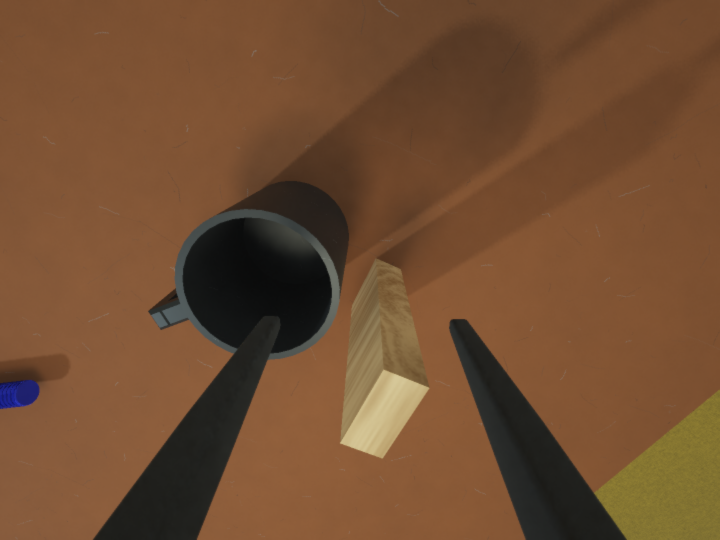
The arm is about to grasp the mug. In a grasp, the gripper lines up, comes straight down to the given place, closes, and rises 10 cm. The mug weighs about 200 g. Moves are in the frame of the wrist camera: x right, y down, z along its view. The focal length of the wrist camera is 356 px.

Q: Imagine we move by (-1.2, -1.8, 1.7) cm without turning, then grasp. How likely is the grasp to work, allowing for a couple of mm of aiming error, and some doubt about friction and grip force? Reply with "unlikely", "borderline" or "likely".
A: borderline
